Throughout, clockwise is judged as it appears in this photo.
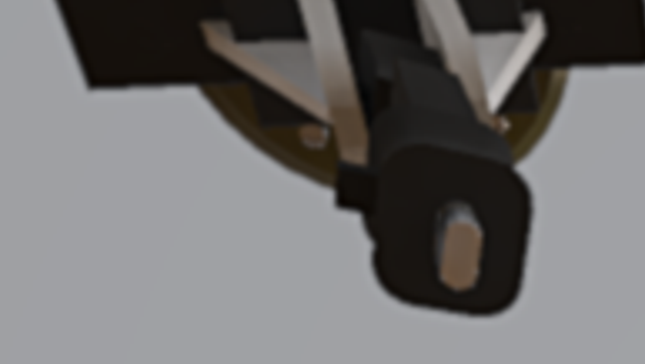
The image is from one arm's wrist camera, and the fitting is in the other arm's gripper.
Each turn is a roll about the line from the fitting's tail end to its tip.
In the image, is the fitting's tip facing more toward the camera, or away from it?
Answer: toward

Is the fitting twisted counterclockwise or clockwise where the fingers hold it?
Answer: clockwise
